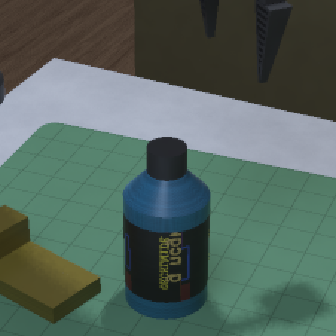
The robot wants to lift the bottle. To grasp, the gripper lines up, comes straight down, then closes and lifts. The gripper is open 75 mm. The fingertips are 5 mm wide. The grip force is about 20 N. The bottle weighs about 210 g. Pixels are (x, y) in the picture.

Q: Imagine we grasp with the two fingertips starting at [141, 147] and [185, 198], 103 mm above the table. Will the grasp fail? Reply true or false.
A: false
